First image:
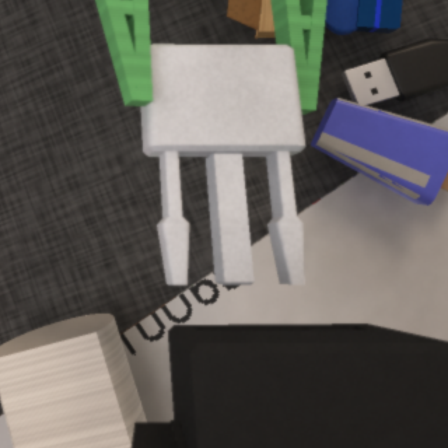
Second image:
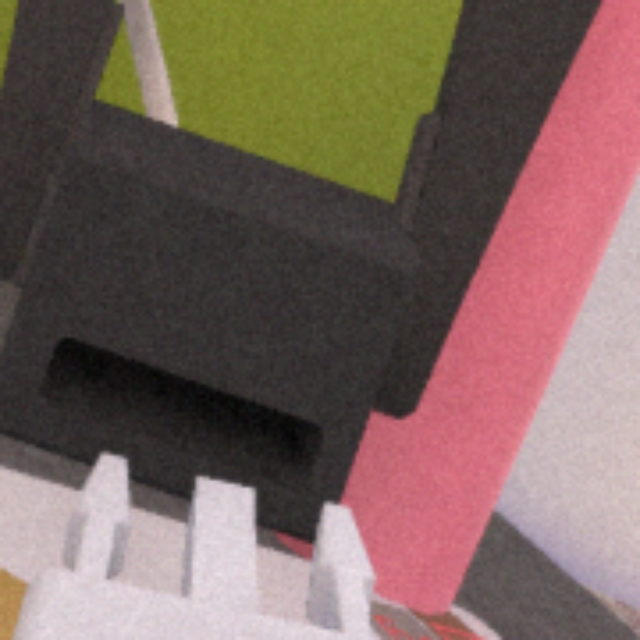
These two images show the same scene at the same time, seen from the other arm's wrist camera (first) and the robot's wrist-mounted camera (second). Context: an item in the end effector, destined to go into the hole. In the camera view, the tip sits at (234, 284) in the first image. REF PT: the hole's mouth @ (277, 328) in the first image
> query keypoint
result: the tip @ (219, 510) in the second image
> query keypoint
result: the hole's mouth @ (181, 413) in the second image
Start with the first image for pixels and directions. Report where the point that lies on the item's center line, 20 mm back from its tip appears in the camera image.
(225, 184)

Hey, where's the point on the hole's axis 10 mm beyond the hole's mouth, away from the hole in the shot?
(270, 272)

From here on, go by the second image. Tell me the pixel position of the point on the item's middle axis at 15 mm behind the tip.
(217, 585)

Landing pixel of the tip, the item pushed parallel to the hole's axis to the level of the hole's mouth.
(219, 476)

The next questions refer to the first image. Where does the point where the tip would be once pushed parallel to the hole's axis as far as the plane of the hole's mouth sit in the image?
(238, 325)

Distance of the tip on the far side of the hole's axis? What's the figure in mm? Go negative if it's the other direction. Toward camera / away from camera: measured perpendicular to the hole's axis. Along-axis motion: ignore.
+3

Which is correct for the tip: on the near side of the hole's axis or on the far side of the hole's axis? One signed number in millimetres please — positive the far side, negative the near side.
+3

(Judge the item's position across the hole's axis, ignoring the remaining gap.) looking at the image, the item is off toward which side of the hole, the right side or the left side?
the left side

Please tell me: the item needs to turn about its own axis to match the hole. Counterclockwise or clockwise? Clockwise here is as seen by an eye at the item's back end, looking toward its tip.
Clockwise

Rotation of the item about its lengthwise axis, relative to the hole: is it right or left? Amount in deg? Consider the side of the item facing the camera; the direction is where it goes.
7° right

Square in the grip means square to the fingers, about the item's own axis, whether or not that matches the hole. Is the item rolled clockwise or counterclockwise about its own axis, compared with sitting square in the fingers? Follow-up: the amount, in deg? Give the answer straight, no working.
11° clockwise

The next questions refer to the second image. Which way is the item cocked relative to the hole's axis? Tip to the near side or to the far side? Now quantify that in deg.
0°
